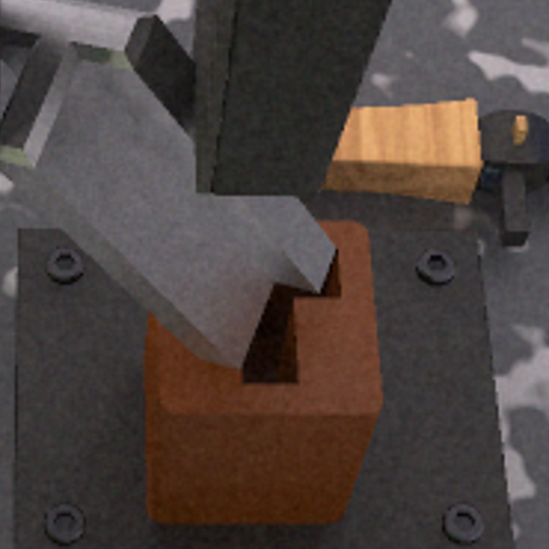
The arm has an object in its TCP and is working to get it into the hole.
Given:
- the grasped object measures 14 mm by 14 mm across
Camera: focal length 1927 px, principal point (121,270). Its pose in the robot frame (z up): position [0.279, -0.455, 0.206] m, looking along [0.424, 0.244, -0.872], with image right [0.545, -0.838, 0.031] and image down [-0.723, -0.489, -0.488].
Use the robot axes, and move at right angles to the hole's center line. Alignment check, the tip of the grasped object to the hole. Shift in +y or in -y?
-y

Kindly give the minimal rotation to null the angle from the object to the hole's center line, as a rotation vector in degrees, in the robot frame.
[18, 18, 0]

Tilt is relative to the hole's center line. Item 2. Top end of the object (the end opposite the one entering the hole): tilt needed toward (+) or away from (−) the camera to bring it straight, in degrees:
-11°

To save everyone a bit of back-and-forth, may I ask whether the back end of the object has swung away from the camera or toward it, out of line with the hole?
Toward

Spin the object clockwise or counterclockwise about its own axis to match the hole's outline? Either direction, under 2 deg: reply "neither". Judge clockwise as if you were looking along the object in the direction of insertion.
Counterclockwise

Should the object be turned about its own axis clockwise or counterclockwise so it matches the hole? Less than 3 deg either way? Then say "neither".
Counterclockwise

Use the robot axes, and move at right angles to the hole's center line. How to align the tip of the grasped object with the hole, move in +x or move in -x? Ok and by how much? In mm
+x, 1 mm

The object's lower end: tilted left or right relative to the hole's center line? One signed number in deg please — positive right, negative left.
23

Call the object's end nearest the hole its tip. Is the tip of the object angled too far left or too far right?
Too far right

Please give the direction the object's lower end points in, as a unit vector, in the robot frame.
[0.30, -0.30, -0.91]
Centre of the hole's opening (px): (266,314)
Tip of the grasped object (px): (248,301)
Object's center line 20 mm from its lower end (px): (172,218)
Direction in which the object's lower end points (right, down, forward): [0.39, 0.37, 0.84]
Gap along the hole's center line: 3 mm
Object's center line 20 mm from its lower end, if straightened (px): (269,191)
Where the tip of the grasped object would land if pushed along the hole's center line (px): (245,317)
